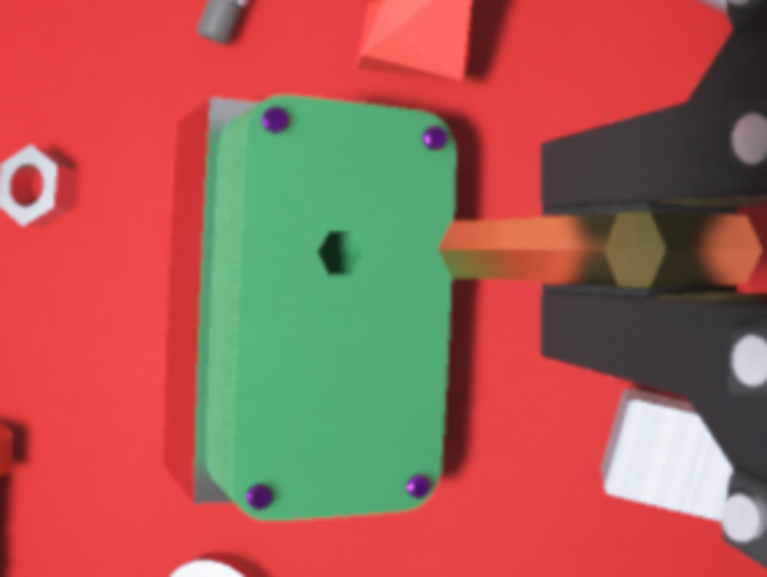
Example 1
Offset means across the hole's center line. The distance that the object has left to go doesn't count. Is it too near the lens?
No
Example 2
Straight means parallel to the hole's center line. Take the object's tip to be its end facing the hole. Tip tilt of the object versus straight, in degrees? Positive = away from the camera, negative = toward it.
-4.4°
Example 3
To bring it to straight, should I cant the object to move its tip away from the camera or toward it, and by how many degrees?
Tip away from the camera, 4.4°
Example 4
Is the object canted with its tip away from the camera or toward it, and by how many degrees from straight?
Tip toward the camera, 4.4°
